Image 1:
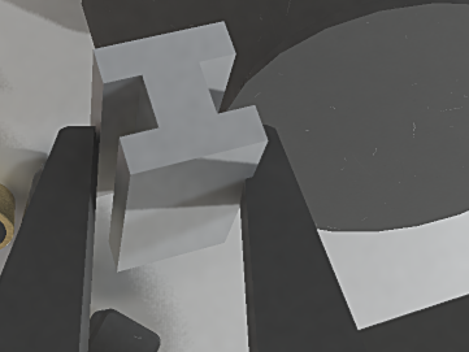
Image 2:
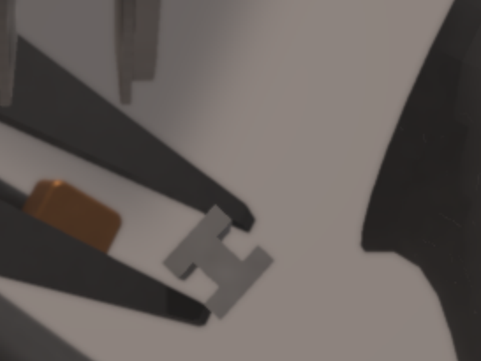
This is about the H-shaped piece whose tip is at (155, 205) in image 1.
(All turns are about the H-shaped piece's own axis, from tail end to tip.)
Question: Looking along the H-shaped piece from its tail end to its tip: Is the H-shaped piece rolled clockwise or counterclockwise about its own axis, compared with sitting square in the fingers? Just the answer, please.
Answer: counterclockwise

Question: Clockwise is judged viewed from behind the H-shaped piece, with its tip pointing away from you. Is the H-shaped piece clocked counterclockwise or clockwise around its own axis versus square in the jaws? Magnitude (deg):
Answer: 16° counterclockwise

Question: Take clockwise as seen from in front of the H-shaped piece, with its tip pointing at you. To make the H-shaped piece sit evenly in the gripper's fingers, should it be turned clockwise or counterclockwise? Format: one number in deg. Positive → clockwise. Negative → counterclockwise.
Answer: -16
